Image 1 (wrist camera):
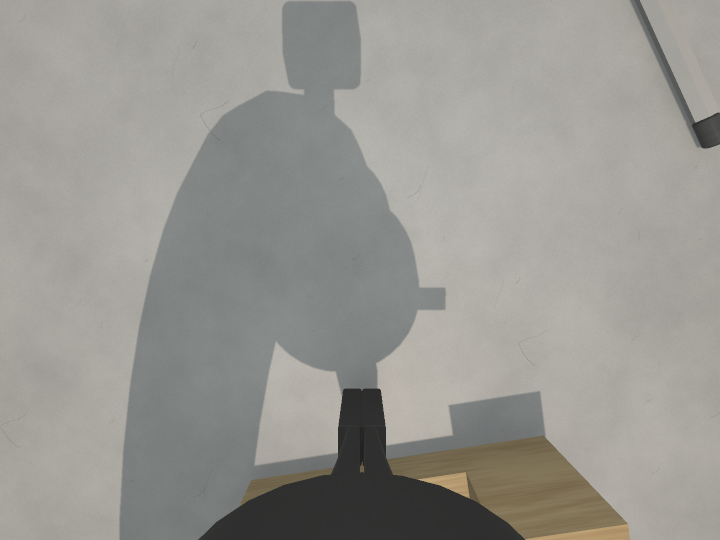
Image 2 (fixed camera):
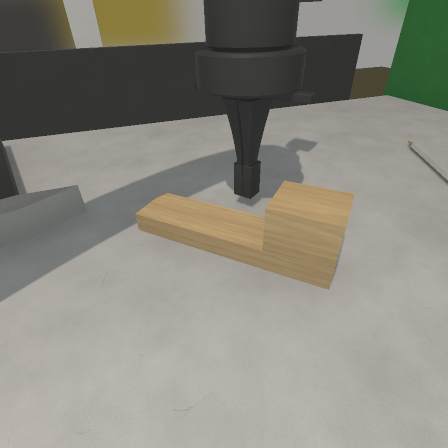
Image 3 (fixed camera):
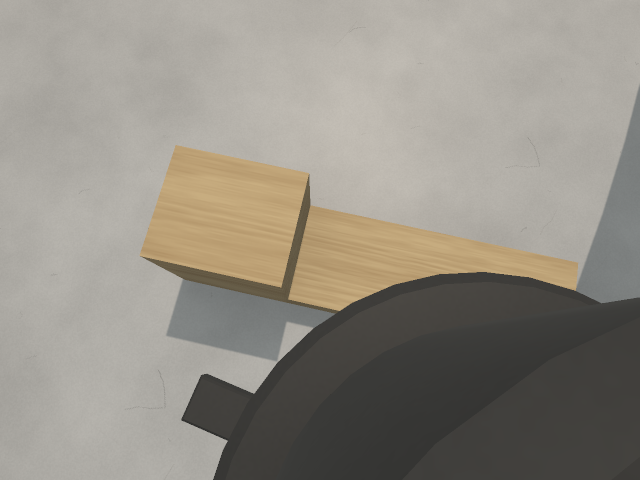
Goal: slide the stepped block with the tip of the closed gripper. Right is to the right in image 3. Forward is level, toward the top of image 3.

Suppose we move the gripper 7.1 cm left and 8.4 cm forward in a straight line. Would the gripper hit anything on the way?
Yes
